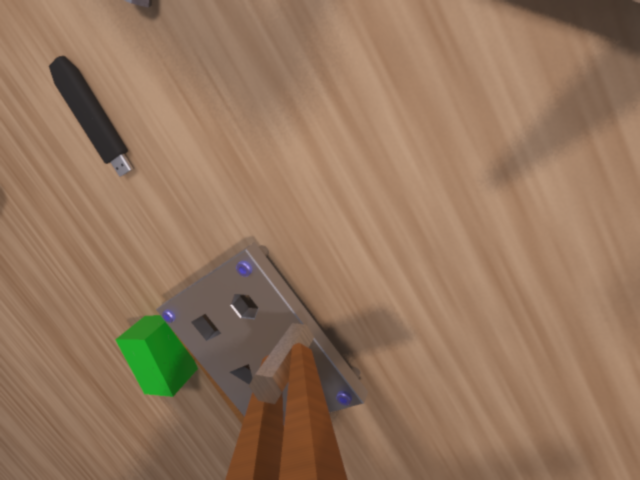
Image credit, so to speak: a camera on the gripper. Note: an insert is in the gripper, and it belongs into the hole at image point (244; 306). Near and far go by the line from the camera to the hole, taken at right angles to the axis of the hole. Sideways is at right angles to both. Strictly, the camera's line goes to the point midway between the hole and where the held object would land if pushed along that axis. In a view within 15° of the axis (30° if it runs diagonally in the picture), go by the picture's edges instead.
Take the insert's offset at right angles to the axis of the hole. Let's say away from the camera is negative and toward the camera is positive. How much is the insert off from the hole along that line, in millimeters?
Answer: +14.2 mm

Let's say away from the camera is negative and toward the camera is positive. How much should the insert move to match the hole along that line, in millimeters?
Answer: -14.2 mm

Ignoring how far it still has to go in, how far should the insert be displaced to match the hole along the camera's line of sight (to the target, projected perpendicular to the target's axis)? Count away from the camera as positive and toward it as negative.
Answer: +14.2 mm

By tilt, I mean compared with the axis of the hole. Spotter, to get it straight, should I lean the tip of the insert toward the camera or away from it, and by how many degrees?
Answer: Toward the camera, 7.1°

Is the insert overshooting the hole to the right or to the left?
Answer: right
